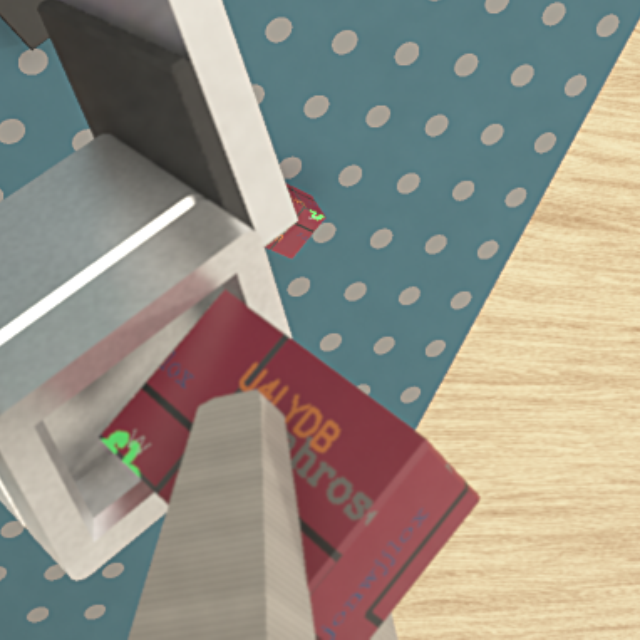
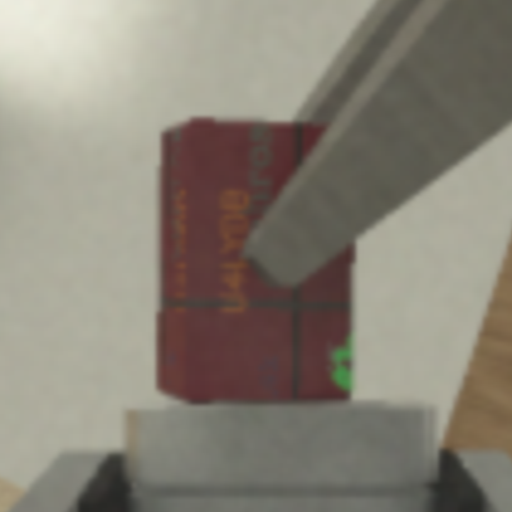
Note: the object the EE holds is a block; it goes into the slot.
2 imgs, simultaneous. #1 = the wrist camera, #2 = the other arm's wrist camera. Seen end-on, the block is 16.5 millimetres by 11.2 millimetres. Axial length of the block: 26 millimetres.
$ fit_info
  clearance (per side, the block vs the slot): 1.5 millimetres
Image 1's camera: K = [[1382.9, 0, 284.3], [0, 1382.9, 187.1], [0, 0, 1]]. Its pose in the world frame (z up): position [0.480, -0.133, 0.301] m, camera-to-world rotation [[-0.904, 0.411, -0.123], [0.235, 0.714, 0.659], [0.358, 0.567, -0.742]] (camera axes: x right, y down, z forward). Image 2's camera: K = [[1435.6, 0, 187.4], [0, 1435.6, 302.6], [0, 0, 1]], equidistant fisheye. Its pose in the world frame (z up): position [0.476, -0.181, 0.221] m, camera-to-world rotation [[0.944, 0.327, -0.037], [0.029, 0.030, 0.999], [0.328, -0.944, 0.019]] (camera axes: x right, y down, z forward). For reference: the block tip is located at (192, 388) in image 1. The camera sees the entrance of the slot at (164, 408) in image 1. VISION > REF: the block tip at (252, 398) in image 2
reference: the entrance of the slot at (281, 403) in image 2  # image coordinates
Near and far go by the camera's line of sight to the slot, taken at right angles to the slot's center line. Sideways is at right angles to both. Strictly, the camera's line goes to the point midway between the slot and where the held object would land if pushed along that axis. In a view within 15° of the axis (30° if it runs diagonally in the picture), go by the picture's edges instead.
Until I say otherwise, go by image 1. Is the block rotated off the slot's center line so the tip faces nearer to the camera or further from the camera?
Further
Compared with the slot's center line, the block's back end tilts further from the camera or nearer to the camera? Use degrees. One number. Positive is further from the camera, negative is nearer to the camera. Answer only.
-3
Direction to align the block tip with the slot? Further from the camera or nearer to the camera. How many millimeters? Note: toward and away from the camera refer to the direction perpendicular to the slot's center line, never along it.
Nearer, 0.6 mm
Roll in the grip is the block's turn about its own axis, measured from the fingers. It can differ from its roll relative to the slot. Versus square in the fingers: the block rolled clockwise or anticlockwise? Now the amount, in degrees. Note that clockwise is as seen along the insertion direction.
0 degrees
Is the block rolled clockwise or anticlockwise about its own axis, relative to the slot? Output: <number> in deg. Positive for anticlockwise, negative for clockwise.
18
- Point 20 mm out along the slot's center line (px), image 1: (311, 536)
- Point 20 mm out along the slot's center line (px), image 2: (280, 198)
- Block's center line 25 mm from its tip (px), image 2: (256, 141)
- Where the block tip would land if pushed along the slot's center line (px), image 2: (252, 403)
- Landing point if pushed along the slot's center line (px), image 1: (189, 385)
